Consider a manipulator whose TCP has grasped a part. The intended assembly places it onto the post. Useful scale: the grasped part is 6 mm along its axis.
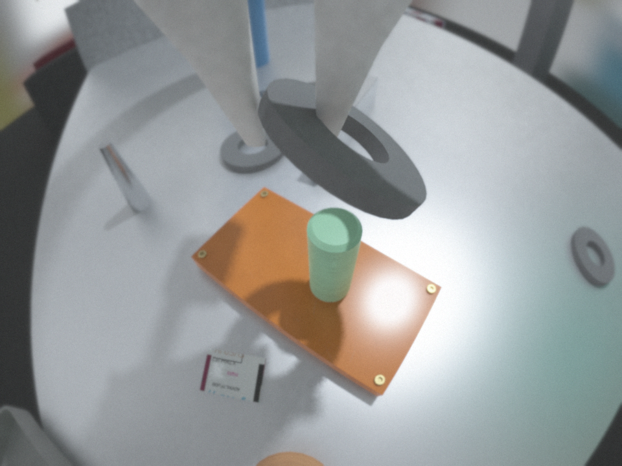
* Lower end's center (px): (343, 147)
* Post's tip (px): (335, 225)
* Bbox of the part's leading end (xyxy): [257, 93, 413, 220]
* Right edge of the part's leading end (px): (412, 194)
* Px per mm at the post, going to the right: 2.7
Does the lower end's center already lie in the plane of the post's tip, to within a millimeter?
No
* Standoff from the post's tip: 32.3 mm
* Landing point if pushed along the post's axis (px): (337, 214)
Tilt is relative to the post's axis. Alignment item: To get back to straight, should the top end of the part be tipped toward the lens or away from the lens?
The top end should be tipped 14° toward the lens.
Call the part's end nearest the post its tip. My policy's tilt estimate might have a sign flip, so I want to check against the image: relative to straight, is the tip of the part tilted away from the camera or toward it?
The tip is tilted toward the camera.
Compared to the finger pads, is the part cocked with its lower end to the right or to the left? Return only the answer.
Left
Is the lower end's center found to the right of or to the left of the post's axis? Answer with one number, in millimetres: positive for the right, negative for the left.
+0.7
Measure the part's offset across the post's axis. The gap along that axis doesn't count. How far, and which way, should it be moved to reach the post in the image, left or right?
0.7 mm left
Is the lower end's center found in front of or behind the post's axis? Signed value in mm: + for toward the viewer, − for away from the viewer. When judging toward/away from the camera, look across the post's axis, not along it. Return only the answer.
-5.6
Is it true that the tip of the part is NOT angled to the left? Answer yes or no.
no
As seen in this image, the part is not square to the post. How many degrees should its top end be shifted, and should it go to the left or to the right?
31 degrees, to the left
